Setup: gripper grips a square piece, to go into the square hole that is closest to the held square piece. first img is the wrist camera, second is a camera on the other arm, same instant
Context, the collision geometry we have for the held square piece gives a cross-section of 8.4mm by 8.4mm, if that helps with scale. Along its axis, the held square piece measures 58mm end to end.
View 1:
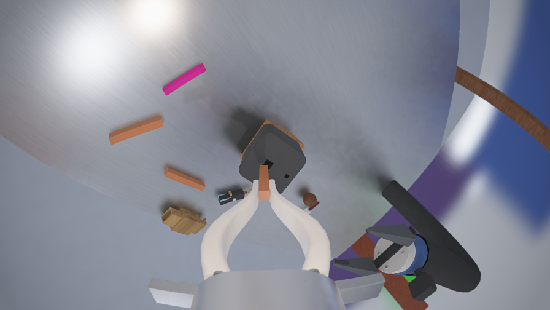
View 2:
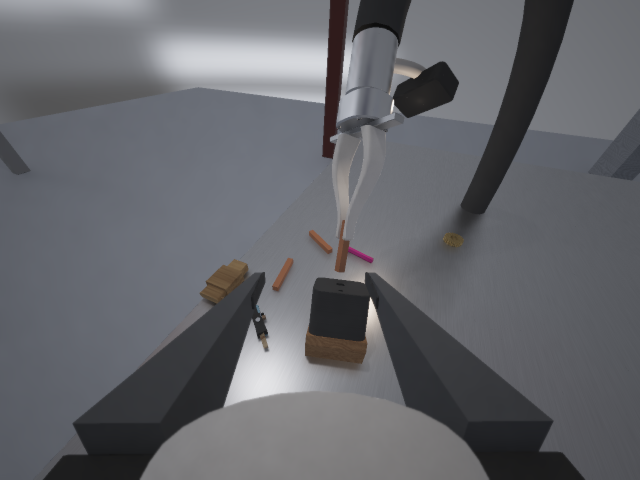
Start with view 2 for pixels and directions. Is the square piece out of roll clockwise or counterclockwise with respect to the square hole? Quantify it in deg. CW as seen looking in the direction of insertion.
Can't tell exactly from this view: probably between 30° counterclockwise and 62° counterclockwise. A closer look or another angle would help.

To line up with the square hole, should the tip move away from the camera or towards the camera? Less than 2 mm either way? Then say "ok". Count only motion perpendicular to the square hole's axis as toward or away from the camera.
towards

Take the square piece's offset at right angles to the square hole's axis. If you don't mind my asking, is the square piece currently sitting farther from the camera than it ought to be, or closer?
farther

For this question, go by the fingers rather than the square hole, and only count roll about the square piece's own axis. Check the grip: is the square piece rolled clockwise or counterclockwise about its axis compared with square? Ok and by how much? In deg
Can't tell exactly from this view: somewhere between 4° clockwise and 28° counterclockwise. A closer look or another angle would help.
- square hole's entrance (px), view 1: (268,164)
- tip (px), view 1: (263,169)
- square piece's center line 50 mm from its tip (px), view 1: (264,190)
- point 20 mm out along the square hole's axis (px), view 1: (268,171)
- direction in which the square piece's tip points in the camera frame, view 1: [-0.05, -0.29, 0.96]
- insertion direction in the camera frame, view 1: [-0.02, -0.32, 0.95]
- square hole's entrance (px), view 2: (340,284)
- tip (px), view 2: (339,271)
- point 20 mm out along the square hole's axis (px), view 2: (342,267)
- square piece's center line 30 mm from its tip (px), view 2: (343,245)
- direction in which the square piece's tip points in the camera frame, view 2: [-0.15, 0.98, 0.12]
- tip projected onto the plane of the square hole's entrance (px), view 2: (338,283)
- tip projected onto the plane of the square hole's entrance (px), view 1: (264,164)
